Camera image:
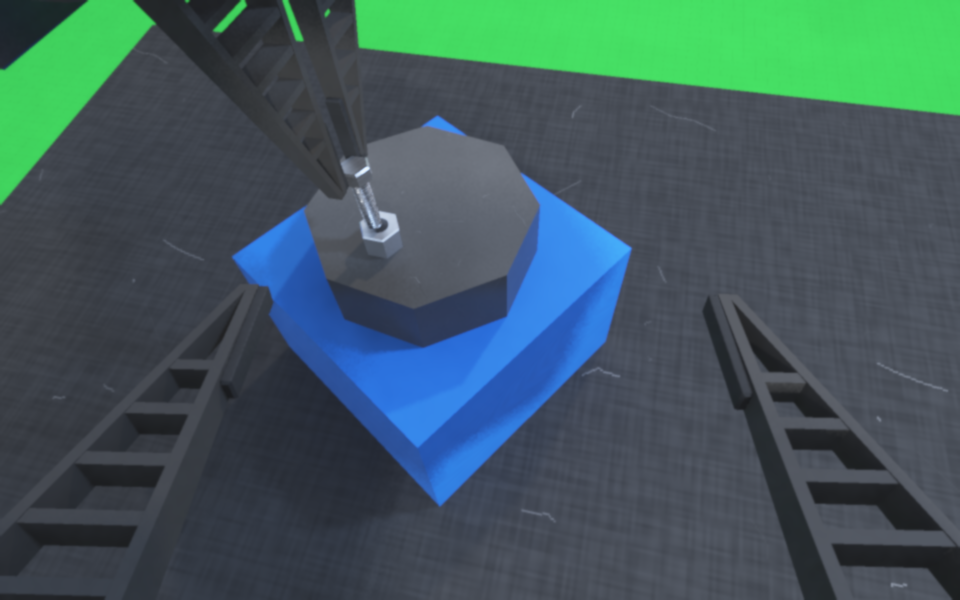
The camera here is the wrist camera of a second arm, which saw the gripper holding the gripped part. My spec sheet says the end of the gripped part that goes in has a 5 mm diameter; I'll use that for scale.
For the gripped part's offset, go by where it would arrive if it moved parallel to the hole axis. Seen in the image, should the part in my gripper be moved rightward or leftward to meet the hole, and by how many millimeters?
Rightward, 1 mm
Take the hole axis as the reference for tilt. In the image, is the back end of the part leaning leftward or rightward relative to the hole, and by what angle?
Leftward, 2°
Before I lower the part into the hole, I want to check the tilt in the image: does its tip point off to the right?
Yes
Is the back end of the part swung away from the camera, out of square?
Yes
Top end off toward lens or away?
away
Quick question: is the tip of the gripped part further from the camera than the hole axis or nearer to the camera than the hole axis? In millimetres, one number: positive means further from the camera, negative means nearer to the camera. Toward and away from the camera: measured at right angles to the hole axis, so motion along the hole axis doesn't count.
0
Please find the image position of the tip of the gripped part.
(373, 223)
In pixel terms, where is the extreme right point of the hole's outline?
(388, 222)
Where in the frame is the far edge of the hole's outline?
(376, 218)
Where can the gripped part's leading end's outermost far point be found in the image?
(372, 218)
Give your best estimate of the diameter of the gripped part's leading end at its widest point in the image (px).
16 px
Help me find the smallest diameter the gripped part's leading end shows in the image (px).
12 px
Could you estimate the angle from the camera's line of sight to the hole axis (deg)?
41°
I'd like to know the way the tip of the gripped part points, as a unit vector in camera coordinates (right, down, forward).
[0.10, 0.59, 0.80]
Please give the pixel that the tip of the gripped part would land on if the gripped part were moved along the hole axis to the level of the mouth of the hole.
(374, 226)
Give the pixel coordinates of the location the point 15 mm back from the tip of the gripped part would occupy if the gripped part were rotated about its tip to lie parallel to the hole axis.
(363, 188)
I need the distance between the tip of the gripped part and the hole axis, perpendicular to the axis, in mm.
1 mm
